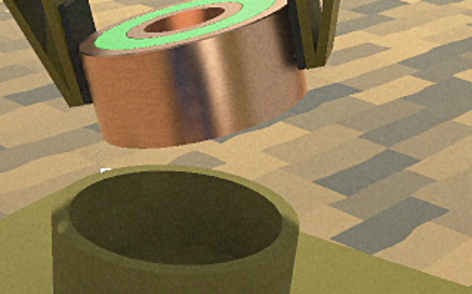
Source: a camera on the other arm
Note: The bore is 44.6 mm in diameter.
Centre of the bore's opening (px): x=176, y=213
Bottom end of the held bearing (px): x=202, y=108
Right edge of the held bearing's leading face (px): x=306, y=86
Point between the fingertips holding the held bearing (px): x=198, y=78
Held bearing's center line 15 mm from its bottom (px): x=187, y=35
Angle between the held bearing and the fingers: 0 degrees
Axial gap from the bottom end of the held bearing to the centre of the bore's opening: 16.8 mm
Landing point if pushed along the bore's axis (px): x=196, y=183
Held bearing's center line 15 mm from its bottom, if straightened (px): x=208, y=35
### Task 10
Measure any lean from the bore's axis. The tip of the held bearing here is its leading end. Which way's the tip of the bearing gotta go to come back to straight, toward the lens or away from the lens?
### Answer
Away
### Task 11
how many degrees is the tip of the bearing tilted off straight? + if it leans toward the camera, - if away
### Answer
+3°
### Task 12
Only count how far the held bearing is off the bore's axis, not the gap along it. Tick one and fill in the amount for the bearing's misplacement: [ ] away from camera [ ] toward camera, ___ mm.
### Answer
Away from camera, 16.0 mm
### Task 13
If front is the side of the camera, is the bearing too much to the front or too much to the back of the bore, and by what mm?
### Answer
Too much to the back, 16.0 mm.
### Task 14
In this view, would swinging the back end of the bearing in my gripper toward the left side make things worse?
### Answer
Yes
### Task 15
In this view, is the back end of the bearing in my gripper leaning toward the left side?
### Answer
Yes
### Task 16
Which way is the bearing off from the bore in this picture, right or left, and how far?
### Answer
Right, 4.0 mm
